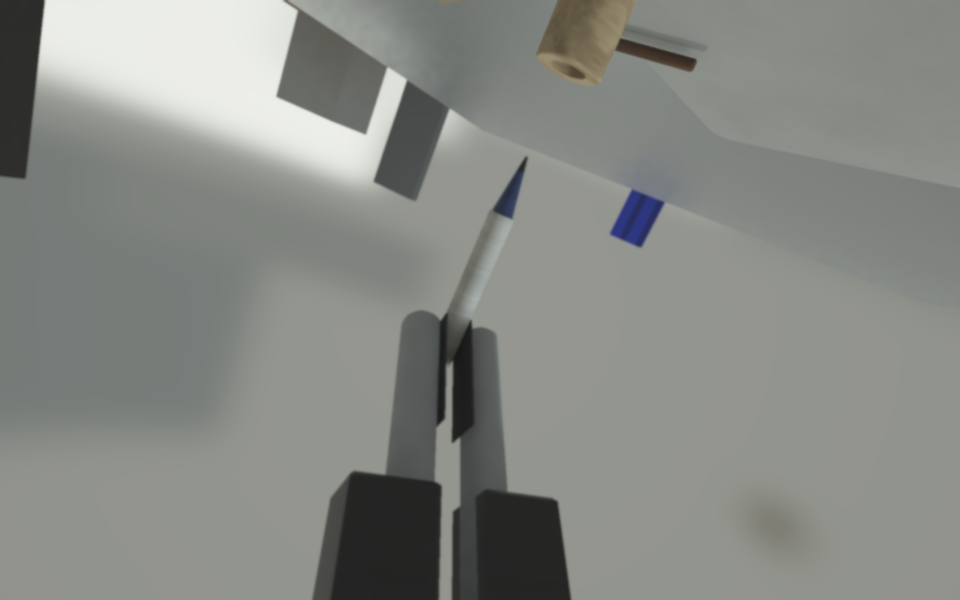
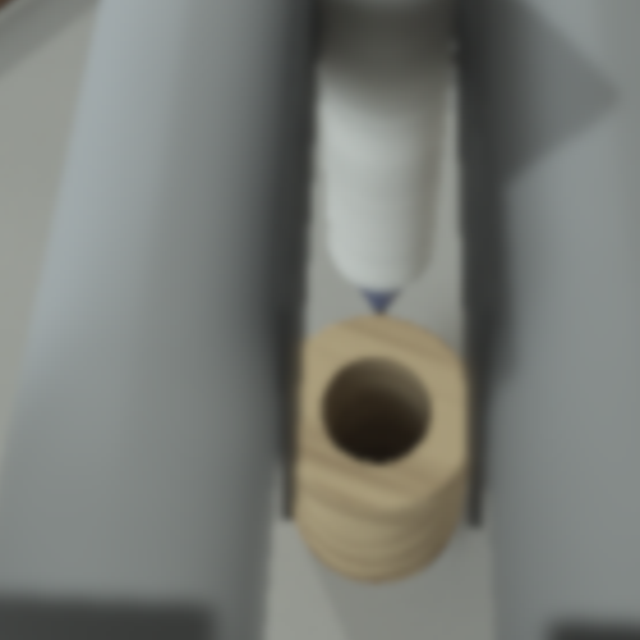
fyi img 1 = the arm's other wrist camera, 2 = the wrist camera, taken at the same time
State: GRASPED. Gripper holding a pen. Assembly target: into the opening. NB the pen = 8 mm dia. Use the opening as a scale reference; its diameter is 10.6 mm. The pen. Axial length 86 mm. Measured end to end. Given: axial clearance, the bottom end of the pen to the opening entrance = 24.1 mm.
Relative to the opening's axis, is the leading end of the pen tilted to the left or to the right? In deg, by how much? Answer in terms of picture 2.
Left, 0.3 deg
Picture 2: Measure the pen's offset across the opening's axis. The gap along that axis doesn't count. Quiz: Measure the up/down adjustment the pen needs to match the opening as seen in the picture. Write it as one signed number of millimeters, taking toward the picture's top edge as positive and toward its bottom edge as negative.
-2.4 mm
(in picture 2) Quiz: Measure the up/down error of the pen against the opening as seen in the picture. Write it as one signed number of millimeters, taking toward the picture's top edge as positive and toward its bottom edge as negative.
+2.4 mm
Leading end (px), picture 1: (526, 156)
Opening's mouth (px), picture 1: (567, 70)
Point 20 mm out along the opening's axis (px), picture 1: (536, 143)
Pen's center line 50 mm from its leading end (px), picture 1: (461, 308)
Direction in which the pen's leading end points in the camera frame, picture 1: [0.39, -0.88, -0.28]
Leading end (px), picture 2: (380, 311)
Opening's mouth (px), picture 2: (376, 410)
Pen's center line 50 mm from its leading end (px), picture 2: (386, 67)
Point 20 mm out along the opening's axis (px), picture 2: (376, 352)
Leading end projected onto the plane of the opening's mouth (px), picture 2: (379, 385)
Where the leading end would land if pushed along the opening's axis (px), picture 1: (563, 70)
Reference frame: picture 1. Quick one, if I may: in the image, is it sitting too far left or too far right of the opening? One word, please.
left
